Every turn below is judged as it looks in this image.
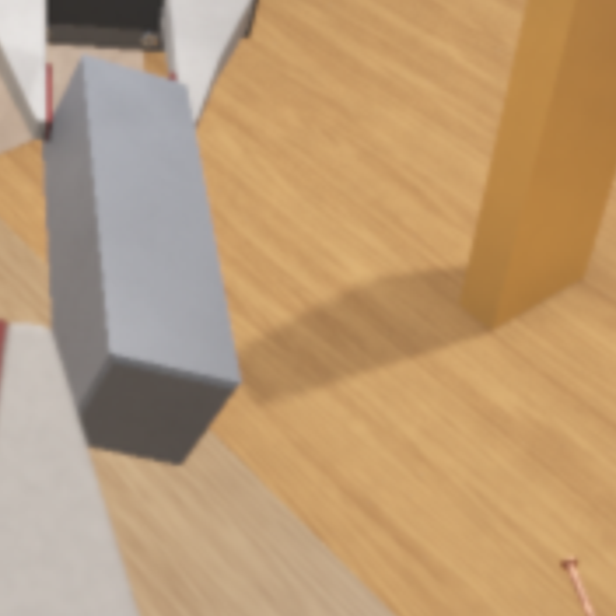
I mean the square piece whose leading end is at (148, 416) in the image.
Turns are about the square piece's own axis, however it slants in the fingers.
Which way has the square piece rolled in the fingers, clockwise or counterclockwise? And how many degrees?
clockwise, 15 degrees
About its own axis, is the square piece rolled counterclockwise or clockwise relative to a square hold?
clockwise
